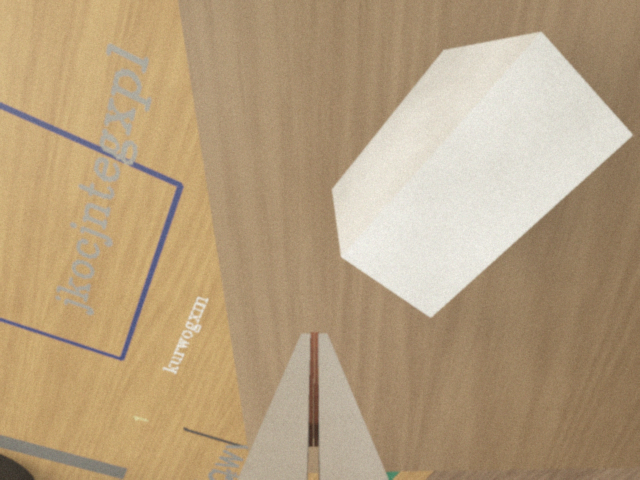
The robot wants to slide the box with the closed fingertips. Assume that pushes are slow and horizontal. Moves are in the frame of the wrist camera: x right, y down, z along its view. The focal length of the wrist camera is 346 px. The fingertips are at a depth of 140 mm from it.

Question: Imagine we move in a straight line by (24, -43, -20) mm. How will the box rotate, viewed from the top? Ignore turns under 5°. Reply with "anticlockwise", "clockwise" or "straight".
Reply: clockwise
